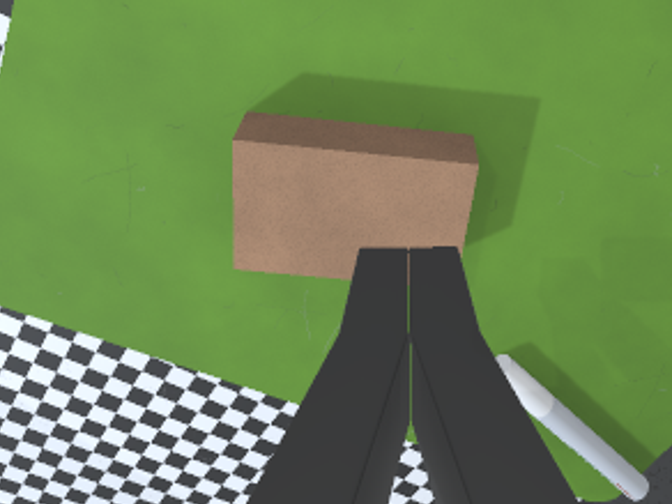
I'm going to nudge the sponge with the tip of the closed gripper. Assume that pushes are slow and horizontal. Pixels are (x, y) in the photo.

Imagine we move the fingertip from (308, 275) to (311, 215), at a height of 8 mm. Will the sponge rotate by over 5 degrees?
Yes.
